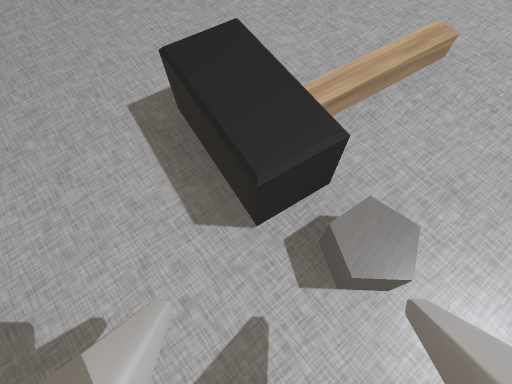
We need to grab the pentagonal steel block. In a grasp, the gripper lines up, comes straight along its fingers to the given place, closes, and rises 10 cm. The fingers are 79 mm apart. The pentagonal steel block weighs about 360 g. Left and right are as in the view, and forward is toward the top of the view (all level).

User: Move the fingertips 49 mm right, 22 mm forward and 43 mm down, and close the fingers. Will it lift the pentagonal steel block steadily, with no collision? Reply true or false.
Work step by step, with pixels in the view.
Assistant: Open fingertips: [297, 270] and [456, 268]
Their height above the table: 30 mm
Way in: clear.
The fingers overlap it by 5 mm from their tips.
Width at the pads: 32 mm
Once gripped, the pads press on it about 20° from head-on.
Weight: about 360 g
Center of mass: [367, 247]
The pads can hold that.
Answer: true

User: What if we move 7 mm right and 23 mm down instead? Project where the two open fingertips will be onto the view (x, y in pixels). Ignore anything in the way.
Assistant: [204, 315] and [399, 313]

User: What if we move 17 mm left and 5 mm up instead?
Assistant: [113, 306] and [360, 304]

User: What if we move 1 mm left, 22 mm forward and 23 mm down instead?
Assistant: [189, 261] and [369, 260]

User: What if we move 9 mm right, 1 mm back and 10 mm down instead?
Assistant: [202, 315] and [421, 314]
